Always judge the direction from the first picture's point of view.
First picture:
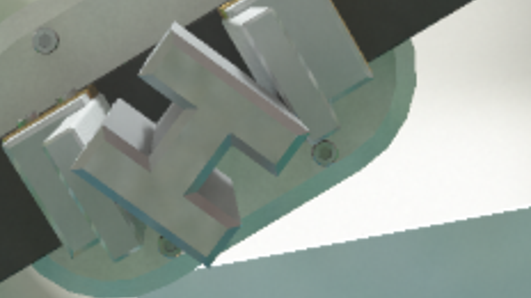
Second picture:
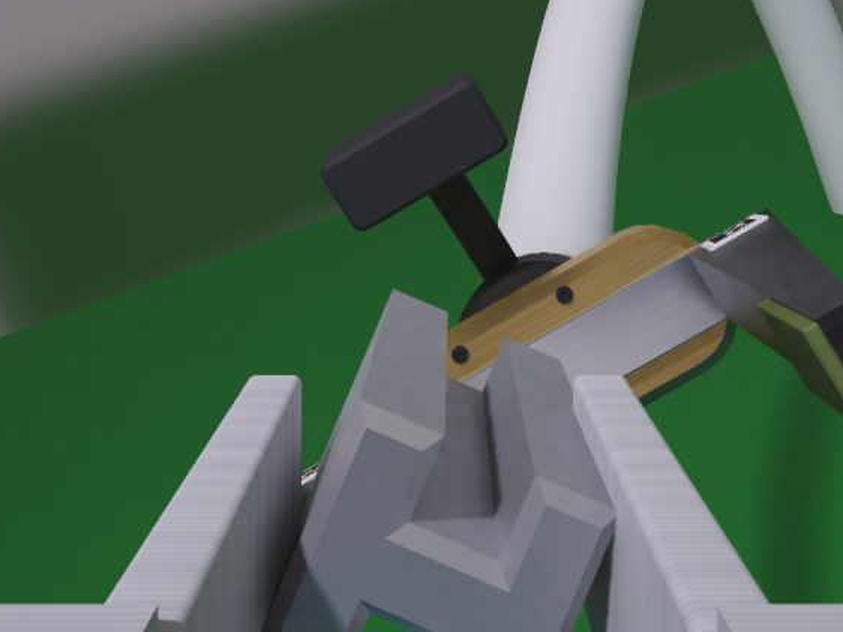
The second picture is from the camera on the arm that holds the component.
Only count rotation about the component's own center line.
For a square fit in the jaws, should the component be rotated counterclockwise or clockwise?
clockwise
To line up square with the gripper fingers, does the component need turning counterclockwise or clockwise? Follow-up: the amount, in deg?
clockwise, 23°
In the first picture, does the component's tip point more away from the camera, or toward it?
toward
